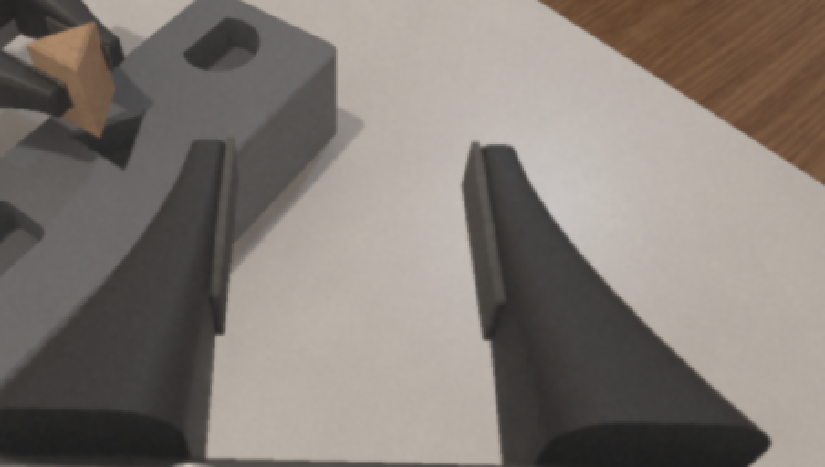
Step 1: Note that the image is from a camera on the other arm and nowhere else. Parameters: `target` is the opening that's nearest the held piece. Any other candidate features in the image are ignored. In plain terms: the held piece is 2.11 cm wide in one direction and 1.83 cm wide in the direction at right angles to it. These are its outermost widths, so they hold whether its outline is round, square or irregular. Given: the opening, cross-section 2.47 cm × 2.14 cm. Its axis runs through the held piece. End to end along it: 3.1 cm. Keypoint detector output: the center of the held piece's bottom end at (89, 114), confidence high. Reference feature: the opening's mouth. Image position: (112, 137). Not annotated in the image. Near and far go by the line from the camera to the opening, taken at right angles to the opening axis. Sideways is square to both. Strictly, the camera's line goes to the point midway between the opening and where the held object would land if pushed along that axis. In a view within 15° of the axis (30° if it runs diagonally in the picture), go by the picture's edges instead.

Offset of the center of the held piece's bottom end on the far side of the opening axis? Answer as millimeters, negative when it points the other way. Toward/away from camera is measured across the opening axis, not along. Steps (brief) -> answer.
Bottom at (89, 114), opening at (112, 137)
Gap along the axis ≈ 9.8 mm
Pushed straight in, it lands at (96, 134)
Its miss has a component of 7.9 px farther from the camera
Scale that way ≈ 2.23 px/mm
Offset = 7.9 / 2.23 = 3.5 mm
Answer: 3.5
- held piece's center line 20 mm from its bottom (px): (74, 70)
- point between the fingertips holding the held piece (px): (90, 77)
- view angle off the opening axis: 43°
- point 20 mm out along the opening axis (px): (99, 95)
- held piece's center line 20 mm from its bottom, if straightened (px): (74, 70)
